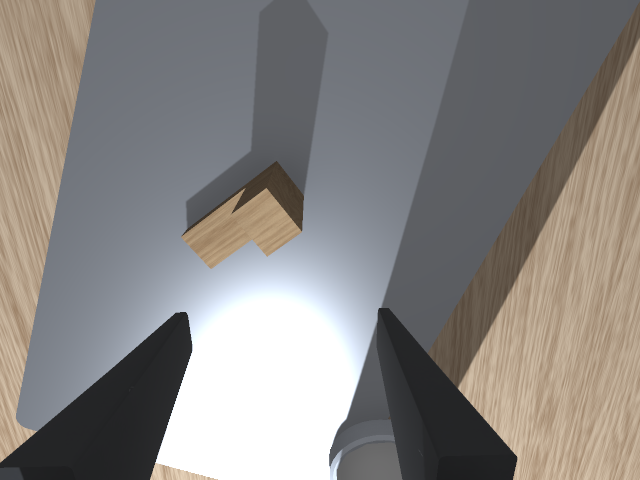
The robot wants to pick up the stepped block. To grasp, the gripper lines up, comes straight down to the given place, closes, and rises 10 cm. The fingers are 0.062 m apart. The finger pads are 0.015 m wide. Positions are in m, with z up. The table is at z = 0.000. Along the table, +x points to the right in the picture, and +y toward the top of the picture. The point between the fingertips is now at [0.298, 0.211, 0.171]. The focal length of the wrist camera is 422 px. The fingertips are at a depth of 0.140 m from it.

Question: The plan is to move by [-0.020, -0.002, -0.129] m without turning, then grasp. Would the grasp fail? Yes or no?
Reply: No
